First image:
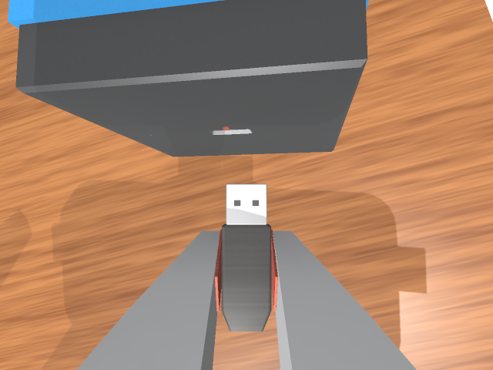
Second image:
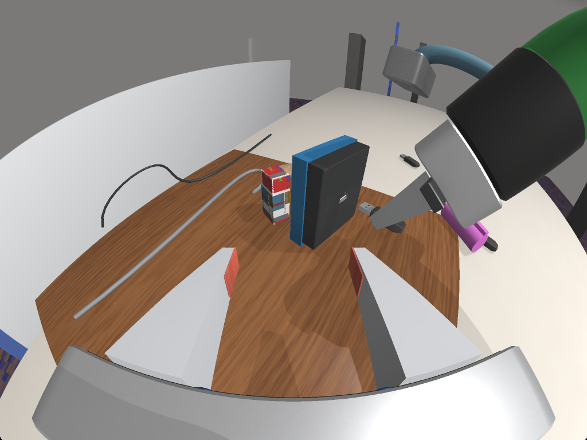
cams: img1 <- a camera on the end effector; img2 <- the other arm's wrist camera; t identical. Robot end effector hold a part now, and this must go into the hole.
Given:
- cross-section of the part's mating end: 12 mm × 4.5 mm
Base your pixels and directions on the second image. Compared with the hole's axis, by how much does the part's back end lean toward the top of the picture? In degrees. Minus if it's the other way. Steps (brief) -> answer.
Tip at [361, 205]
30 mm back along its center line: [391, 221]
If it were straight, that would be at [391, 221]
The difference has a component of 0.0 px toward the top of the picture
At about 1.21 px/mm, that's 0.0 / 1.21 = 0.0 mm
Its back end leans asin(0.0 / 30) = 0° that way
So: 0
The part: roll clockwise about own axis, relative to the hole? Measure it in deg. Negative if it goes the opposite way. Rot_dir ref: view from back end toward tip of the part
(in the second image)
11
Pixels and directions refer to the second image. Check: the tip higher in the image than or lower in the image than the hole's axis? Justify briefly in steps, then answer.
Tip at [361, 205], hole at [343, 198]
Gap along the axis ≈ 15.9 mm
Pushed straight in, it lands at [346, 197]
Its miss has a component of 2.0 px toward the top of the picture
Scale that way ≈ 1.13 px/mm
Offset = 2.0 / 1.13 = 1.8 mm
So: Higher
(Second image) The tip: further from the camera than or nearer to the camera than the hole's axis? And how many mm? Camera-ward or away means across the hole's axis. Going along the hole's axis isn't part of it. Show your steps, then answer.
The second image: tip at [361, 205], hole at [343, 198]
The first image: tip at [246, 184], hole at [230, 132]
Let g be the gap along the axis, d the offset away from the second image's camera, and s the offset downward in the second image
s ≈ -1.7 mm
In the second image it looks 16.5 mm out along the axis: 0.93 g + 0.38 d = 16.5
In the first image it looks 4.9 mm across the axis (right is positive): 0.91 d - 0.41 s = 4.9
Solving: g = 15.9 mm, d = 4.6 mm
So: Further, 4.6 mm
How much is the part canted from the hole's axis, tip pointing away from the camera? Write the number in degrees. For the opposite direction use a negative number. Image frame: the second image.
0
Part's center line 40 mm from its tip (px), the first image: [246, 320]
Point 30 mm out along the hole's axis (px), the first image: [230, 231]
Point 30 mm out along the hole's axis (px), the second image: [373, 214]
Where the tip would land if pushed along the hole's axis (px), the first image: [246, 132]
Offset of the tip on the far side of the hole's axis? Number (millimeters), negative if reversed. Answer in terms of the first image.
0.4
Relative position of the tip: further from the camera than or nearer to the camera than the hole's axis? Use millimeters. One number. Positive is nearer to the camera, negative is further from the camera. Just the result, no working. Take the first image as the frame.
-0.4
